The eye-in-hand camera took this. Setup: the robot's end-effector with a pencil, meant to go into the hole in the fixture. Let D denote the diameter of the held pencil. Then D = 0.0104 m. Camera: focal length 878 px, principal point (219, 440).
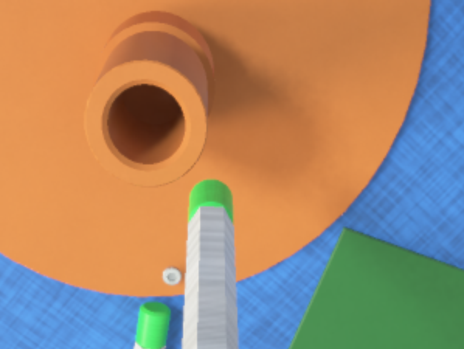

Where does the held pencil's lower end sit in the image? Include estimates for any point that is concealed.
(211, 197)
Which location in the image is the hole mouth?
(146, 126)
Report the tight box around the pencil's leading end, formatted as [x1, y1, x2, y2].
[193, 181, 228, 214]
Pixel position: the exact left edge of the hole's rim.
(106, 122)
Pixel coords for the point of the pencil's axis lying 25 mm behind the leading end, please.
(210, 248)
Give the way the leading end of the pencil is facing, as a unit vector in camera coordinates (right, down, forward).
[-0.01, -0.65, 0.76]
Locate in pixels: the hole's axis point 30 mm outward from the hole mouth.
(137, 164)
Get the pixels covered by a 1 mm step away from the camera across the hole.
4.4
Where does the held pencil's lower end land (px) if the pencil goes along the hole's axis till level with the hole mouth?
(211, 193)
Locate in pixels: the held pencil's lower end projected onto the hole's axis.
(145, 130)
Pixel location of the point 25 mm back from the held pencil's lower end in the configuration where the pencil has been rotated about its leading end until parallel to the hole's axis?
(211, 235)
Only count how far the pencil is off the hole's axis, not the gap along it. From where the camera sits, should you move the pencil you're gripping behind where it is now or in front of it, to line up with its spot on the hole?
In front
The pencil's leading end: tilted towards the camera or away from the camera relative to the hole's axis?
Towards
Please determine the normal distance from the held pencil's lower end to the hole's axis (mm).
22
